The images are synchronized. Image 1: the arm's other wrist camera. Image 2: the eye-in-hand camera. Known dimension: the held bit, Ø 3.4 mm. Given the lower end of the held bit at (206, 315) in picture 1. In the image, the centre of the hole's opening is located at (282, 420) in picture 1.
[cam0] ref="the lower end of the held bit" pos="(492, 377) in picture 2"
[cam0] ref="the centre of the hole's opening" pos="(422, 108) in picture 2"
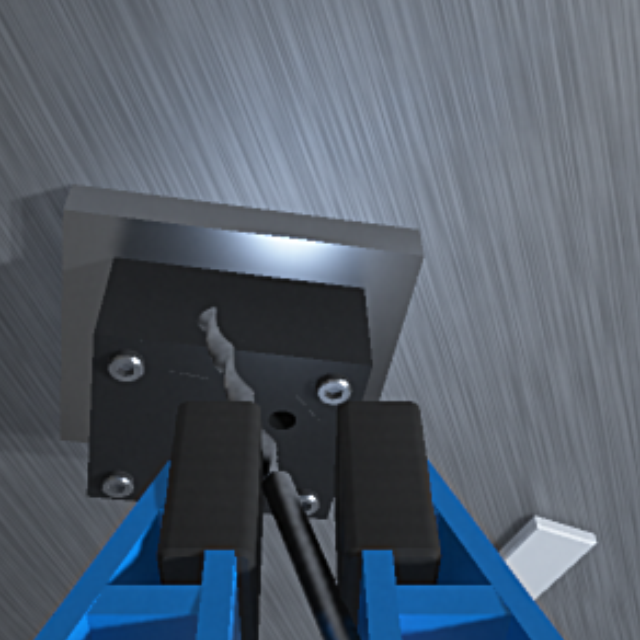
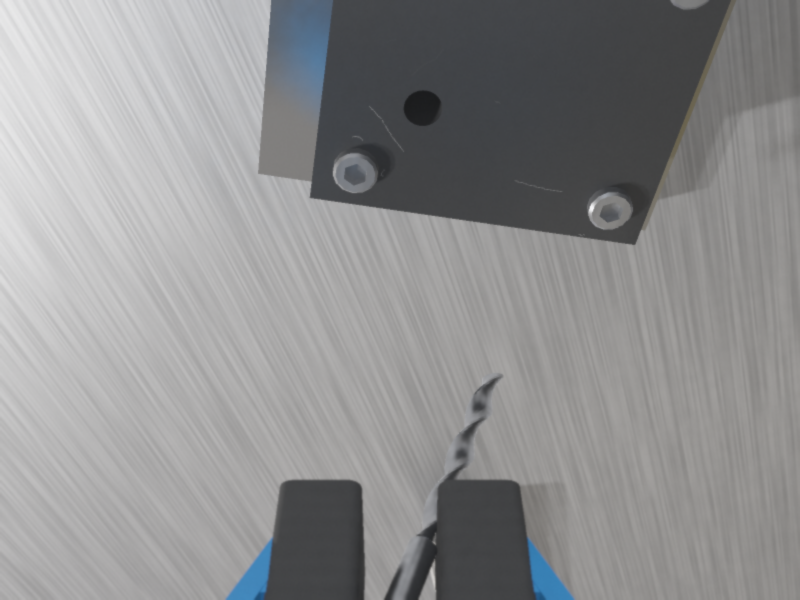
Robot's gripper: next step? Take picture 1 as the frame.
Tilt the held bit's tail end 19.5° to the left, pivoting on its leading end. Move the held bit 12.4 mm to the right and 33.6 mm away from the viewer. Then slide it straight in.
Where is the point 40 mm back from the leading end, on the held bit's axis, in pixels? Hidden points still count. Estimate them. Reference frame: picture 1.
(307, 557)
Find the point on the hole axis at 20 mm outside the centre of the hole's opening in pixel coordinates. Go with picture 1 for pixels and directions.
(281, 520)
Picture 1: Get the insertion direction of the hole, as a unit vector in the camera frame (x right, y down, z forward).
[-0.01, -0.58, 0.81]
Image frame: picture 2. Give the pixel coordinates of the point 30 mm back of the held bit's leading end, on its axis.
(422, 547)
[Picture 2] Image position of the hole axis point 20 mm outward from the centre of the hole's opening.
(425, 189)
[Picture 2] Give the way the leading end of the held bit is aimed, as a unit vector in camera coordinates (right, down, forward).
[0.34, -0.57, 0.75]
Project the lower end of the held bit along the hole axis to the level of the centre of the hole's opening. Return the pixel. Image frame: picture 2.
(486, 324)
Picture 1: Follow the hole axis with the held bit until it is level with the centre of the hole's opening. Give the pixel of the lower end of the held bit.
(212, 262)
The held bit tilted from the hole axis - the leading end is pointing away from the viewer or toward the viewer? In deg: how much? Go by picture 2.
away, 2.4°
